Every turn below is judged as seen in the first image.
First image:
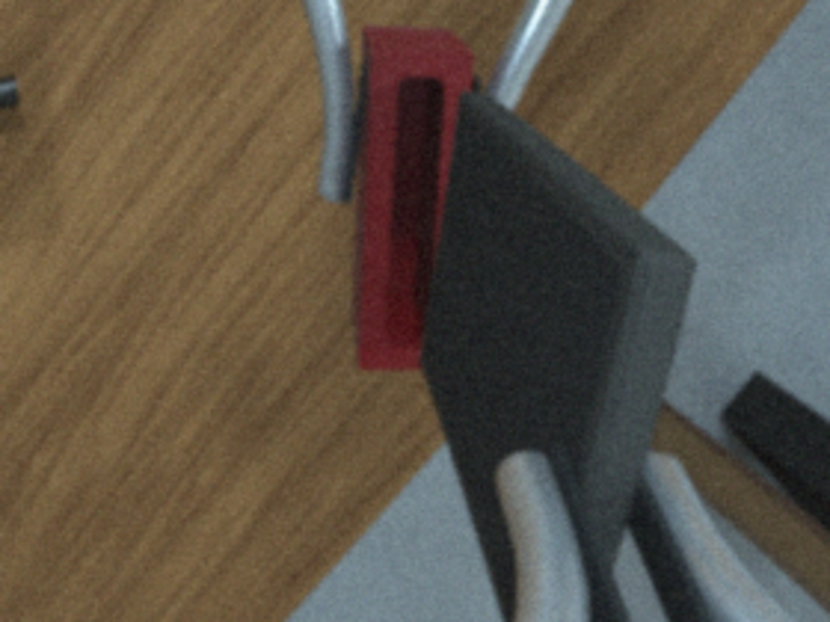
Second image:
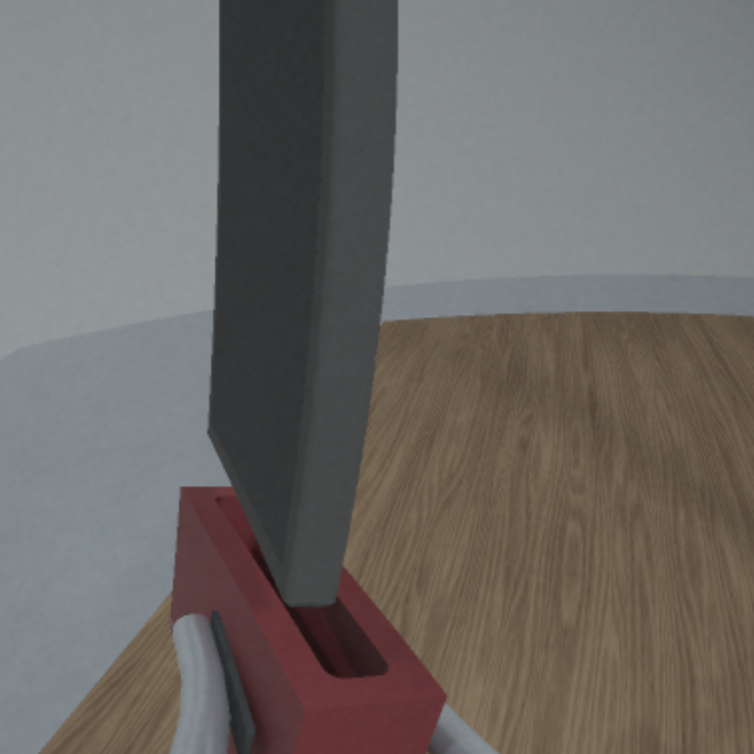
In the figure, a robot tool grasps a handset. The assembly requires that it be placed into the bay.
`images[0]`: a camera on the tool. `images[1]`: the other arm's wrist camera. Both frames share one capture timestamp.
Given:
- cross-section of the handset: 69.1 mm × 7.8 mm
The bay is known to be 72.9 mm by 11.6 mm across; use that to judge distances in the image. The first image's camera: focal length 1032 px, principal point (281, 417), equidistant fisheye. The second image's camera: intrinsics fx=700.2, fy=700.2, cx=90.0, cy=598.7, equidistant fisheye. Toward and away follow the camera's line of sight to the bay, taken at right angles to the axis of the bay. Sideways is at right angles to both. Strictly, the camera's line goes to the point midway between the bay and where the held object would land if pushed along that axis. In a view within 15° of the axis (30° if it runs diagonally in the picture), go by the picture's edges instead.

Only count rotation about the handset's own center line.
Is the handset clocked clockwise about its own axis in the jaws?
Yes
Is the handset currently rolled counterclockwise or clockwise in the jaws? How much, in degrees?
5° clockwise
